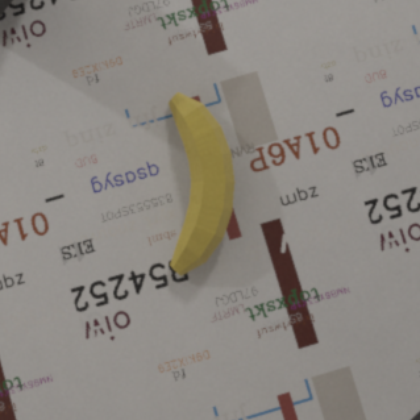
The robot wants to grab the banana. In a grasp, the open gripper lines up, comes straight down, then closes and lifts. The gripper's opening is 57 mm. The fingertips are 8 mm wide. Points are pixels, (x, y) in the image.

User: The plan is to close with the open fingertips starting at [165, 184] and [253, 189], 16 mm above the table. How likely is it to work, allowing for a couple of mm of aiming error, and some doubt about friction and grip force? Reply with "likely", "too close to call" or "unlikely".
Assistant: too close to call
